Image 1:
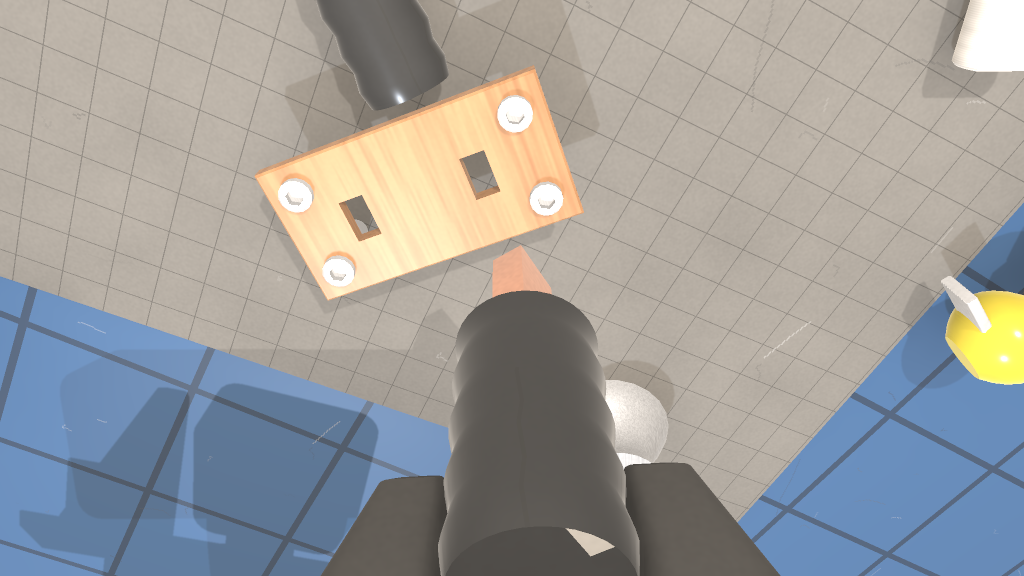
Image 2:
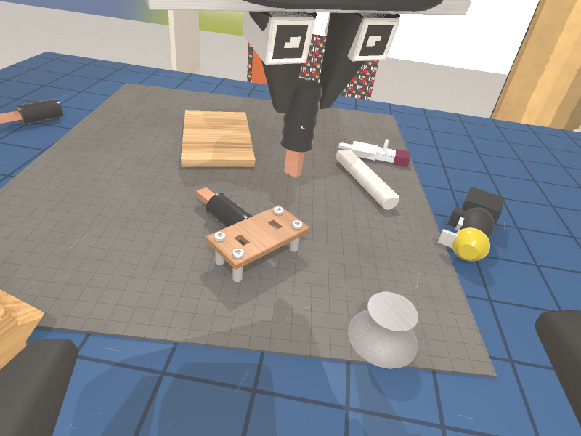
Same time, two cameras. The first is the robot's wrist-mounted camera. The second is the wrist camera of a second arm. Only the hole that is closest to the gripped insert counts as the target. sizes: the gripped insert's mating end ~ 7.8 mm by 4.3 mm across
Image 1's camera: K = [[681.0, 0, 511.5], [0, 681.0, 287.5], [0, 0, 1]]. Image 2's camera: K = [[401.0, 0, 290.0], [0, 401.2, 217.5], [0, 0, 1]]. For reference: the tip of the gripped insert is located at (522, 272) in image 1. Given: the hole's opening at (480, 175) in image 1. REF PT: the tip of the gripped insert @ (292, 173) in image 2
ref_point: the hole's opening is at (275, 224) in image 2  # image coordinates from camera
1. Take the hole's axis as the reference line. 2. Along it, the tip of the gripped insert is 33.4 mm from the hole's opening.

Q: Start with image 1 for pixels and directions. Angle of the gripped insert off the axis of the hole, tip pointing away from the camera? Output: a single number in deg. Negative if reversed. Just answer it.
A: -2
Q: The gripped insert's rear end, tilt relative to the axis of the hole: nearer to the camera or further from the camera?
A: Further
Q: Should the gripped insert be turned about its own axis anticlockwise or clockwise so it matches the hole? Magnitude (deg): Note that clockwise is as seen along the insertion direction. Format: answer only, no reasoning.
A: Clockwise, 12°
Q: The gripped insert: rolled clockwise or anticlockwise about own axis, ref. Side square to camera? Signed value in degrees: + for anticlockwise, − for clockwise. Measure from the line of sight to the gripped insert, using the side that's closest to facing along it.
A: 28
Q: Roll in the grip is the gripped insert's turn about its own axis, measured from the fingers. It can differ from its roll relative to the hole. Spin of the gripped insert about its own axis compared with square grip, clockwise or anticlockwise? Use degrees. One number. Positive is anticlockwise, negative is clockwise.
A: 28
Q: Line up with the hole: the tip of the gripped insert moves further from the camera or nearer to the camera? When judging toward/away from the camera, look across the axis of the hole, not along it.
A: Nearer
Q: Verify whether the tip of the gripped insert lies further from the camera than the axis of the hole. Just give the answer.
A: Yes
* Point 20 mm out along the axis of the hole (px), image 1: (477, 222)
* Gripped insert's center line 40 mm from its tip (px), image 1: (536, 515)
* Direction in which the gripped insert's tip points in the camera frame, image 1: [-0.02, -0.53, 0.85]
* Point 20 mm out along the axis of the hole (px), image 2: (278, 195)
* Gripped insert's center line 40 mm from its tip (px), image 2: (302, 99)
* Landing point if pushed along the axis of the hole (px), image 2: (286, 224)
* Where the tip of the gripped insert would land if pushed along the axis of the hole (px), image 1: (515, 183)
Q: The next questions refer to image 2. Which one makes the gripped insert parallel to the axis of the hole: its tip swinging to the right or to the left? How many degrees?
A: Right, 1°
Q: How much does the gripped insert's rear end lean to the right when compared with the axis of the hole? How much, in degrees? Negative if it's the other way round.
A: 1
